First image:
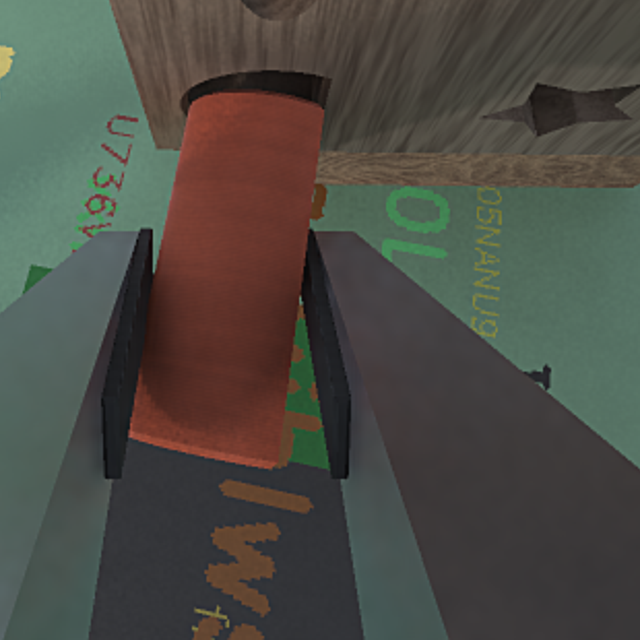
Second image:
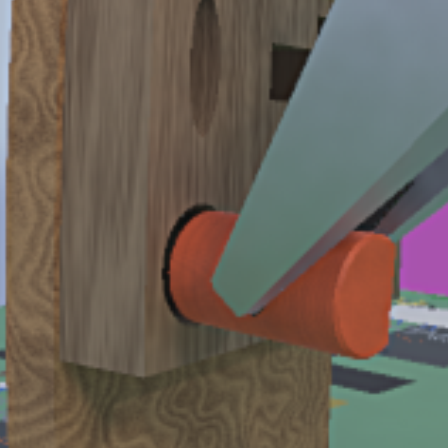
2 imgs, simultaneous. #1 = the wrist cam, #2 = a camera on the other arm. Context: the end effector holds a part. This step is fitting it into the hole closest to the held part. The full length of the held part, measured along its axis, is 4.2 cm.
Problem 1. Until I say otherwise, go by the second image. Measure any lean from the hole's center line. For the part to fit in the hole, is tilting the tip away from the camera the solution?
No
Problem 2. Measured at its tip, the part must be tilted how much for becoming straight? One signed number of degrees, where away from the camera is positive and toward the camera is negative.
-9°
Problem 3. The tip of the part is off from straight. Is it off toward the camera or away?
away
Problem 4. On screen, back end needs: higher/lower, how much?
Higher, 3°
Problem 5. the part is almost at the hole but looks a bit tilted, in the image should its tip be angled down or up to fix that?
its tip should be angled down.
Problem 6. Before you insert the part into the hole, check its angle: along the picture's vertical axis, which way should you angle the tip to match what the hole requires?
Down
